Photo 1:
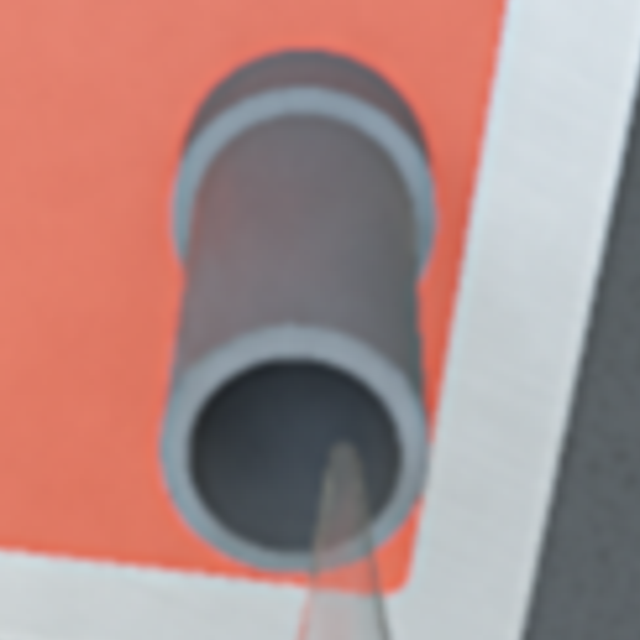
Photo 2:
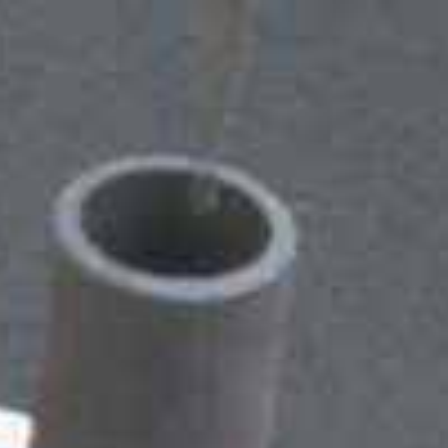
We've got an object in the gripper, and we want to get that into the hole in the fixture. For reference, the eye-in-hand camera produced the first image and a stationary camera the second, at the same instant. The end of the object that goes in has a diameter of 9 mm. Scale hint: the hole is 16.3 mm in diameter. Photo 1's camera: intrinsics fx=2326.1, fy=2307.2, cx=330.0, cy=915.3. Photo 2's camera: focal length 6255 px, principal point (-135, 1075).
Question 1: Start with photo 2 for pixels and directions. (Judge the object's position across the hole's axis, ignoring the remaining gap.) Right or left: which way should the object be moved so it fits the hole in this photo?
left
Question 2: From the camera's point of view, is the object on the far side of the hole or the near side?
The near side
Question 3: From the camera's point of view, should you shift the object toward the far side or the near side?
The far side
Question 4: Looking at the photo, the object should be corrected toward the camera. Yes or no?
No
